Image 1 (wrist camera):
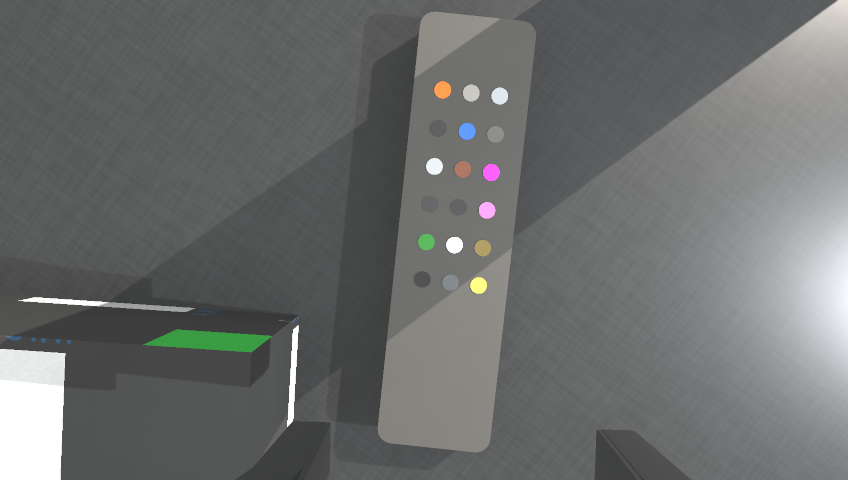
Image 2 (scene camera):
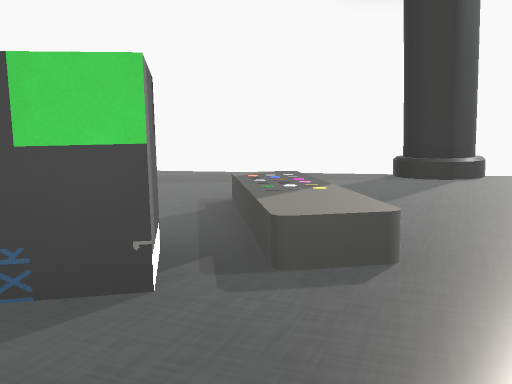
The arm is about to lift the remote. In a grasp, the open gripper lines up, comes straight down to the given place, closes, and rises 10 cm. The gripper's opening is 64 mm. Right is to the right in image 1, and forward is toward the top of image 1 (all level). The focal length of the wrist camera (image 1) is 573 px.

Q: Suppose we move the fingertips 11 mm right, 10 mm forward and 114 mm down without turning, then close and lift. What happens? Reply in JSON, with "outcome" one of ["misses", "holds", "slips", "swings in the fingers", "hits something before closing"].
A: {"outcome": "hits something before closing"}

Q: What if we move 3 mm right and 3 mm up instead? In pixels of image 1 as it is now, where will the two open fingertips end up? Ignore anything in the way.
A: [342, 464] and [613, 471]

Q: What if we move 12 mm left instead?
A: [280, 457] and [544, 465]

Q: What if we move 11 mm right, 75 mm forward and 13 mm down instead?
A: [380, 151] and [627, 157]
